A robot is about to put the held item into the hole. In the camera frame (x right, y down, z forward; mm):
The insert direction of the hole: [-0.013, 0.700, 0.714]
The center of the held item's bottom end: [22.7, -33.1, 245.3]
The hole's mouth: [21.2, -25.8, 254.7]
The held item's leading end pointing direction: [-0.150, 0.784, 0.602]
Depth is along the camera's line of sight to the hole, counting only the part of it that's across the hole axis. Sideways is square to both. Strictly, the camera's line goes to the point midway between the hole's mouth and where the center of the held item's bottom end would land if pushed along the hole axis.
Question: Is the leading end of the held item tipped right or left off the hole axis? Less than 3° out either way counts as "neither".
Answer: Left
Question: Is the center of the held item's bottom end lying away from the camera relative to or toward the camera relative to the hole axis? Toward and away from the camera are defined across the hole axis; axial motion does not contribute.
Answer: Toward
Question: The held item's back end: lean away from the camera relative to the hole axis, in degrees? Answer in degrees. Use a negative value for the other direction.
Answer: +9
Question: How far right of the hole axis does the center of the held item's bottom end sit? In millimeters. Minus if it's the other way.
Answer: +1
